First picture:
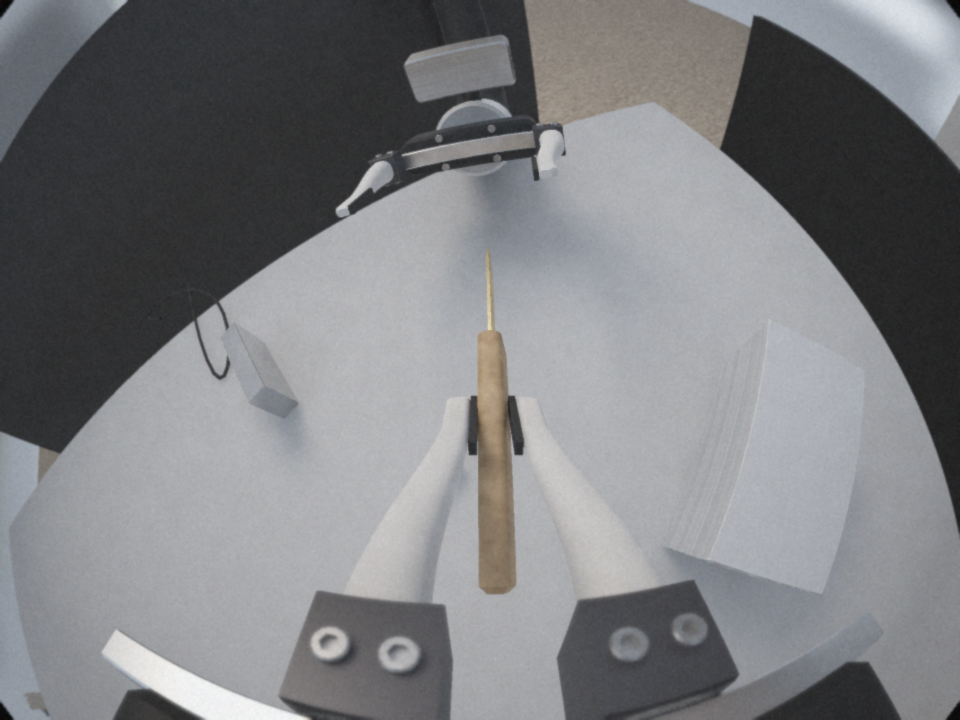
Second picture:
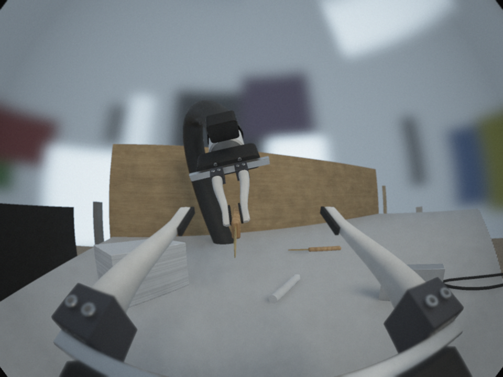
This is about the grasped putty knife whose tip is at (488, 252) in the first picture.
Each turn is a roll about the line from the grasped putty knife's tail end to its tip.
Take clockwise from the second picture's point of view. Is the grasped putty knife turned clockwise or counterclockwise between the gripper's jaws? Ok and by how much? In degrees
11° clockwise
